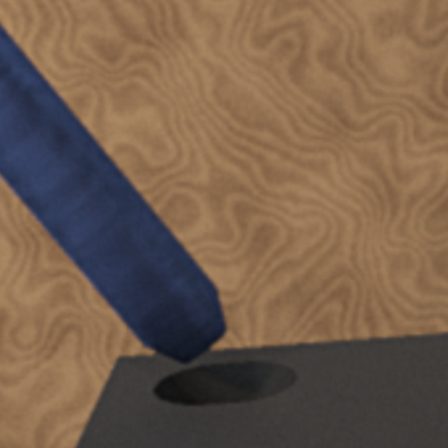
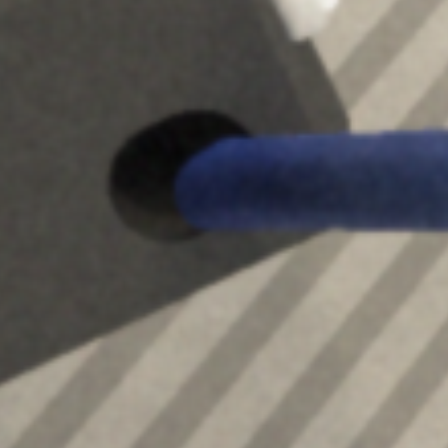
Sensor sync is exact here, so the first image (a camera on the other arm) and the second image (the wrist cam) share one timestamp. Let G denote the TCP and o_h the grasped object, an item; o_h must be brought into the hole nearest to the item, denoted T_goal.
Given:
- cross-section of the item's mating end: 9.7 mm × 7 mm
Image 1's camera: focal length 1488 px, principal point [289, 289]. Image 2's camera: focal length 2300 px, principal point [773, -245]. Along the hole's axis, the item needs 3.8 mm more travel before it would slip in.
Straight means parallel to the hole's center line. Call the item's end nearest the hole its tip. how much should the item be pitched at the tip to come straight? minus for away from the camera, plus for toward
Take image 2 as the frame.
+20.0°

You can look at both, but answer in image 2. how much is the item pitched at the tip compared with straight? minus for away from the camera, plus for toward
-20.0°

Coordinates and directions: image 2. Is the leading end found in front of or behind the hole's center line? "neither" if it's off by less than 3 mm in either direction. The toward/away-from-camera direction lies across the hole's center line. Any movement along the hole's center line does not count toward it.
neither

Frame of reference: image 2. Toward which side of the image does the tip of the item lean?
Left

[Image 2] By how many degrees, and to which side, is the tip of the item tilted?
26.6° to the left
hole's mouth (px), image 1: [225, 382]
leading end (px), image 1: [205, 346]
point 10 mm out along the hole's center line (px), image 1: [214, 288]
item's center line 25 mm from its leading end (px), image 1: [45, 154]
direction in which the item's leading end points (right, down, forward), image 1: [0.62, 0.76, 0.20]
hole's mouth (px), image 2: [185, 176]
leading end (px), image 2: [201, 183]
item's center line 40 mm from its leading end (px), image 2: [428, 179]
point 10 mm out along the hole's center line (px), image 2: [179, 204]
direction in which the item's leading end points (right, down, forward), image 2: [-0.65, 0.15, 0.74]
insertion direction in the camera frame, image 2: [-0.20, -0.09, 0.98]
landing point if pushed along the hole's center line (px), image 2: [202, 173]
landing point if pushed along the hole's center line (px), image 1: [209, 382]
